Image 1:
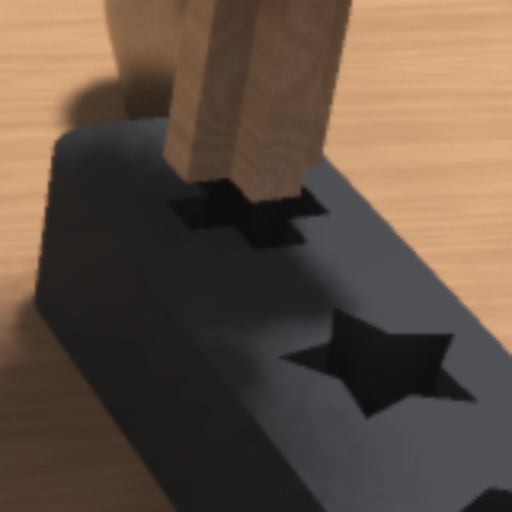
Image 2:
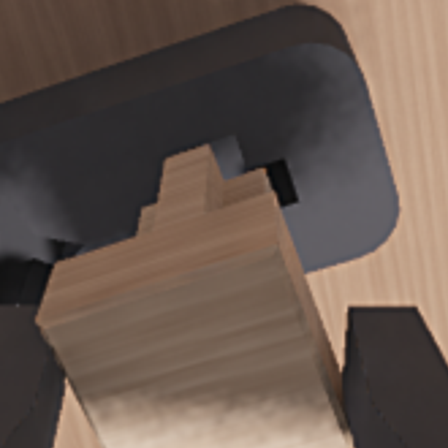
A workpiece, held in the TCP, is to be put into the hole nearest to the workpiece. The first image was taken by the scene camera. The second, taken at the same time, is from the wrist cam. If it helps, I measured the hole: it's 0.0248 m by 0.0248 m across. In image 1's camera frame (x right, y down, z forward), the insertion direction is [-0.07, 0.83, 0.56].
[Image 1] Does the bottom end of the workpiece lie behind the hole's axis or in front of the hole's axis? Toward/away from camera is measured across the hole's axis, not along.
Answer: In front
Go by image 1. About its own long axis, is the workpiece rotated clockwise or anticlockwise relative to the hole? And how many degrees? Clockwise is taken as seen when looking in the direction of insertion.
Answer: Anticlockwise, 2 degrees
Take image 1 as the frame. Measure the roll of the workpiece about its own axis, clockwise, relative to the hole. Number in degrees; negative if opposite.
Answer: -2
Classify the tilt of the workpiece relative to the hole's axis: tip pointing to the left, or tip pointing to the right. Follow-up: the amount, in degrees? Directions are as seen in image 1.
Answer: 0 degrees
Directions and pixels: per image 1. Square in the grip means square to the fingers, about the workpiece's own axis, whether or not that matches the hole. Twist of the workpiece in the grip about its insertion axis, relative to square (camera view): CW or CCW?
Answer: CCW
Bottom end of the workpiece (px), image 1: [241, 161]
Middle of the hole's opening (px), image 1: [247, 207]
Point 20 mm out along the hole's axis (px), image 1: [267, 97]
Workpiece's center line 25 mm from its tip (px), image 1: [266, 19]
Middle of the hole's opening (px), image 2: [230, 199]
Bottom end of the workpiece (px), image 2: [210, 208]
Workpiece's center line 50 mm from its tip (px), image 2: [201, 359]
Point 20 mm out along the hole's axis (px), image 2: [231, 246]
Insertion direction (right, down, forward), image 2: [0.01, -0.46, 0.89]
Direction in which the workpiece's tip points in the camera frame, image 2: [0.03, -0.46, 0.89]
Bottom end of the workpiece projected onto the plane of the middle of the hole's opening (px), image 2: [210, 185]
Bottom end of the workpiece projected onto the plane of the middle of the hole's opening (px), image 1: [231, 218]
